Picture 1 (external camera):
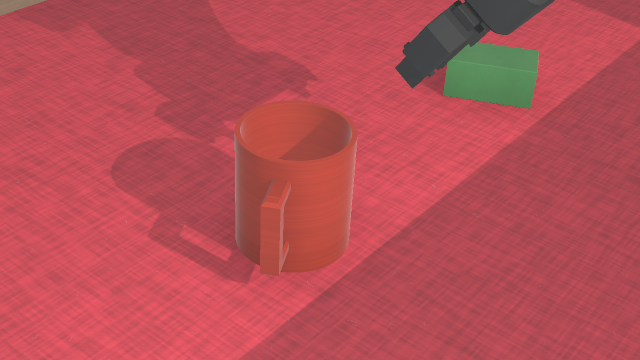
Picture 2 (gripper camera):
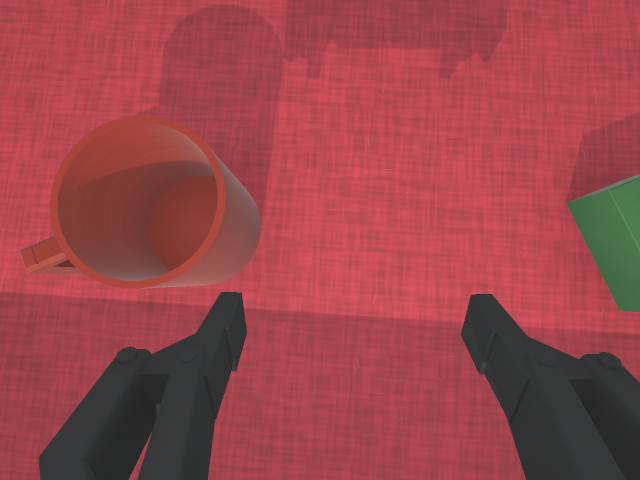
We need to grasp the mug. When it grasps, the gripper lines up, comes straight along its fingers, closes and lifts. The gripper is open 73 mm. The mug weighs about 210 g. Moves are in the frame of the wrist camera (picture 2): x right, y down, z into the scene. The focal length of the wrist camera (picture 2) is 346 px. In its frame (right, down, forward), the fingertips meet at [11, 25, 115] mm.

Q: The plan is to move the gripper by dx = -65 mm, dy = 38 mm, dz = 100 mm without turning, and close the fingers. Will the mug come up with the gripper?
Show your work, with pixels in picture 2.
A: Open fingertips: [176, 339] and [293, 340]
Their height above the table: 16 mm
Way in: clear.
Between the pads: nothing. They close 32 mm to the side of it.
Answer: No.

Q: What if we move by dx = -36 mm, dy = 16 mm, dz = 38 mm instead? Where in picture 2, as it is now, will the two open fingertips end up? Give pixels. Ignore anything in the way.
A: [183, 331] and [347, 333]
